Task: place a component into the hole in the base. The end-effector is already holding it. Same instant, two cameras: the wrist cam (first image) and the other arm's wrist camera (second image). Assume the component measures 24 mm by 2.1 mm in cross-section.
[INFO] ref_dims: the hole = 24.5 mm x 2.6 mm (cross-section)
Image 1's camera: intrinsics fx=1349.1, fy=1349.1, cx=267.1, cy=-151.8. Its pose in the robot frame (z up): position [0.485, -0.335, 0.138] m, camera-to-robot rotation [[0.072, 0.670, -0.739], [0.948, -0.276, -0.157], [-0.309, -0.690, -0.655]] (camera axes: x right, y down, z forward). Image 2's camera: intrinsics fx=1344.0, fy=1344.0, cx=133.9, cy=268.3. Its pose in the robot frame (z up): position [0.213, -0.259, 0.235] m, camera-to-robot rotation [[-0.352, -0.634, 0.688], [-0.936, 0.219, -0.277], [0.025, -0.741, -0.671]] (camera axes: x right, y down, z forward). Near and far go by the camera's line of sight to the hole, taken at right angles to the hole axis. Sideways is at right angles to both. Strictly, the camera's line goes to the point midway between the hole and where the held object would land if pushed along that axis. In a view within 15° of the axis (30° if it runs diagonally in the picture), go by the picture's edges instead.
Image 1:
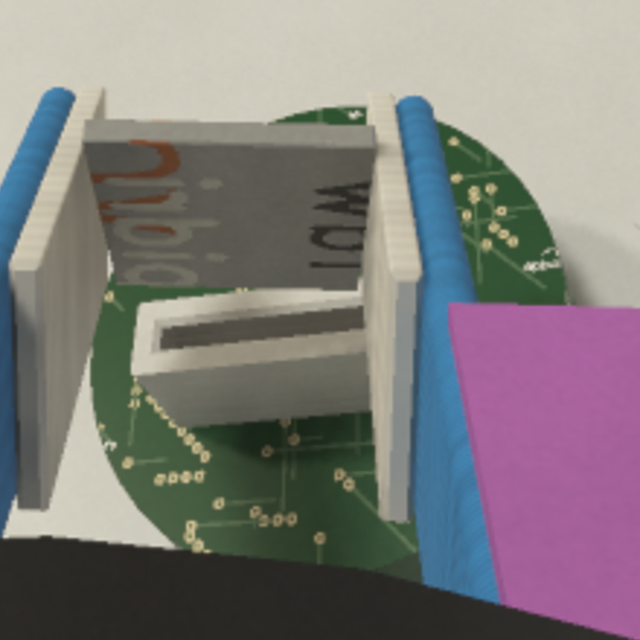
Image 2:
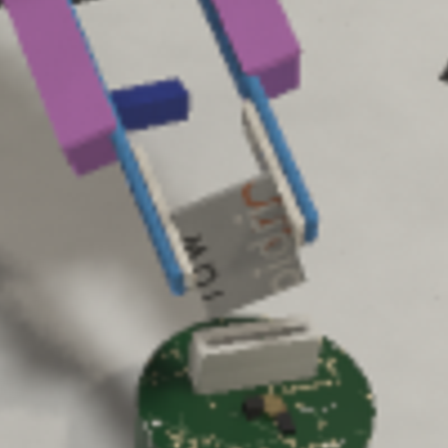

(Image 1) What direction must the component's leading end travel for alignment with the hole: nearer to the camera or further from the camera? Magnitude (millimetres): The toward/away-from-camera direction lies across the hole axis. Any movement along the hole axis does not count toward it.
0.8 mm further

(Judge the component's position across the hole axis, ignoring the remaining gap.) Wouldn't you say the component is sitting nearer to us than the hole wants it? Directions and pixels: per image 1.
Yes

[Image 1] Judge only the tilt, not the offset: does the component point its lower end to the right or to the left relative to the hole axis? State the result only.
left

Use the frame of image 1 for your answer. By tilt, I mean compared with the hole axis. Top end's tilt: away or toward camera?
toward
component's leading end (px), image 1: [237, 278]
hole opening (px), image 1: [265, 324]
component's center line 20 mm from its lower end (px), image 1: [232, 194]
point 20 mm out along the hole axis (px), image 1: [201, 229]
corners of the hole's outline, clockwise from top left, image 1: [159, 324], [377, 300], [378, 324], [157, 347]
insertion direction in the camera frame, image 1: [0.31, 0.69, 0.65]
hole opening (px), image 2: [257, 334]
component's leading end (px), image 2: [257, 299]
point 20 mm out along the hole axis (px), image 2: [264, 272]
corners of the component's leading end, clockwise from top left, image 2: [208, 315], [304, 277], [307, 282], [210, 320]
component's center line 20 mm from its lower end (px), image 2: [235, 234]
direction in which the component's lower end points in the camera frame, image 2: [0.31, 0.74, 0.60]
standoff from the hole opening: 11.1 mm
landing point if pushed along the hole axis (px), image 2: [253, 332]
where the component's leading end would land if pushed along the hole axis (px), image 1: [271, 329]

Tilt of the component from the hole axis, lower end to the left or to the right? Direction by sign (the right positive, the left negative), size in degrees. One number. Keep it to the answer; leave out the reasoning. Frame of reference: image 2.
19

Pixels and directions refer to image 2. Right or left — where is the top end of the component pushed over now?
It is pushed over to the left.
